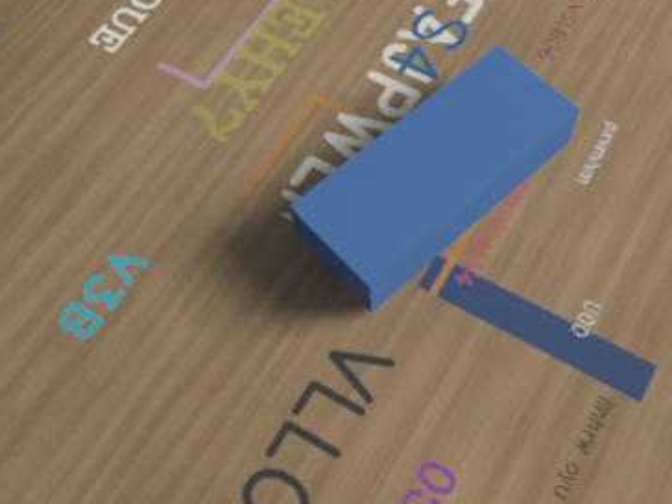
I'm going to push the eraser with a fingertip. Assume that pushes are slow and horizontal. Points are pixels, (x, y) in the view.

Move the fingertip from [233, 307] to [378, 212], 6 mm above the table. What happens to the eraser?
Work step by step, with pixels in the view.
In the view, it goes mostly right.
The center of mass is at [437, 172].
The push's line passes through the center of mass.
Pushing right, through the center of mass, slides it with almost no turn.
Answer: It slides along with almost no turn.
